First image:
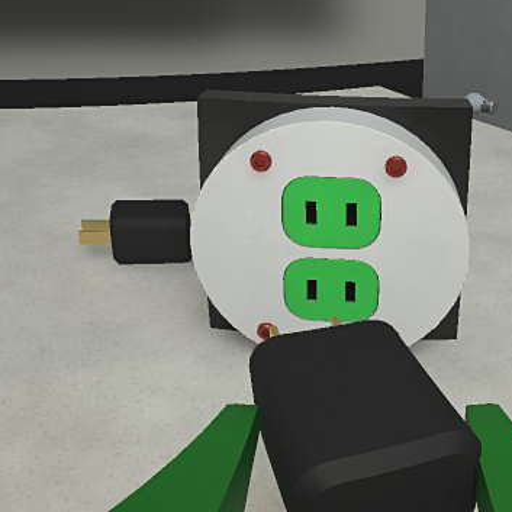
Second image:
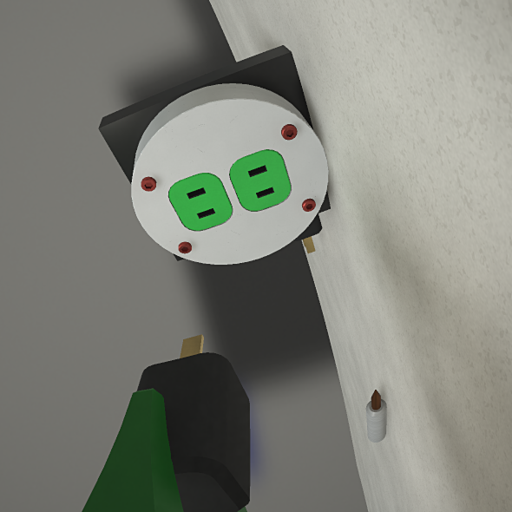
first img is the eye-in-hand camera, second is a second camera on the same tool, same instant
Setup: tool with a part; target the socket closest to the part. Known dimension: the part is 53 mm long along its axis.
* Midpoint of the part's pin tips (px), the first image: [303, 332]
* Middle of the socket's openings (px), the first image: [331, 213]
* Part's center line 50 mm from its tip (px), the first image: [390, 502]
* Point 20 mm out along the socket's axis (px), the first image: [326, 240]
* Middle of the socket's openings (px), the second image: [201, 203]
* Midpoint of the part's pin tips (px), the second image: [201, 352]
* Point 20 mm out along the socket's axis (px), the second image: [204, 232]
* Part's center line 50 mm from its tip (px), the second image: [182, 489]
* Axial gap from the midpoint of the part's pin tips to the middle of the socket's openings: 0.0757 m
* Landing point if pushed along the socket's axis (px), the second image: [190, 207]
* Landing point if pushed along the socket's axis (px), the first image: [330, 199]
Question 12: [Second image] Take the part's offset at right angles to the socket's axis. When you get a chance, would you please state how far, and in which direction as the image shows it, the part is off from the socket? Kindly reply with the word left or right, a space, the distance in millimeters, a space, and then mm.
left 4.9 mm
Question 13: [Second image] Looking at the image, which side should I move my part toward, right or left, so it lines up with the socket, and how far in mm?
Right, 4.9 mm
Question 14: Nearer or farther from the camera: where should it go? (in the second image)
nearer
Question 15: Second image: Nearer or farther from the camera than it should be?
farther
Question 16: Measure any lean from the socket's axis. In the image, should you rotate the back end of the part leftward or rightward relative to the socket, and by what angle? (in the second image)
Rightward, 6°
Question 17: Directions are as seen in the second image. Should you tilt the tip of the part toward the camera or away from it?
toward
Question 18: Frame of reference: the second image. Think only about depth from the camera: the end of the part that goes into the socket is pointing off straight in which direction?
Away from the camera
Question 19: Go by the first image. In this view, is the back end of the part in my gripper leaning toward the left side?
No
